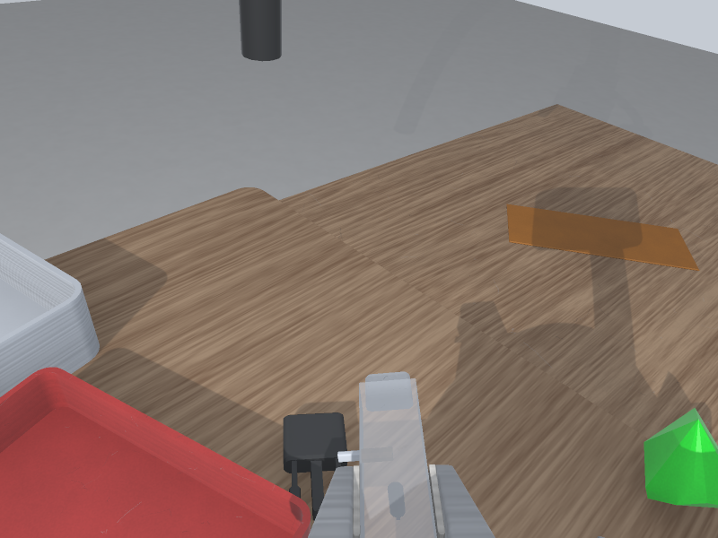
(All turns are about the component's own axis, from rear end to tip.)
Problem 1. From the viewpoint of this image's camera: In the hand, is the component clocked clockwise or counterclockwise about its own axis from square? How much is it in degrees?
Counterclockwise, 5°
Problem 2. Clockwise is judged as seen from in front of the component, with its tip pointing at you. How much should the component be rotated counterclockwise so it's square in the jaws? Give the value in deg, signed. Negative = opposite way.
5
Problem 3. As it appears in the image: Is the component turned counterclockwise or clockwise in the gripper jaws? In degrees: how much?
Counterclockwise, 5°
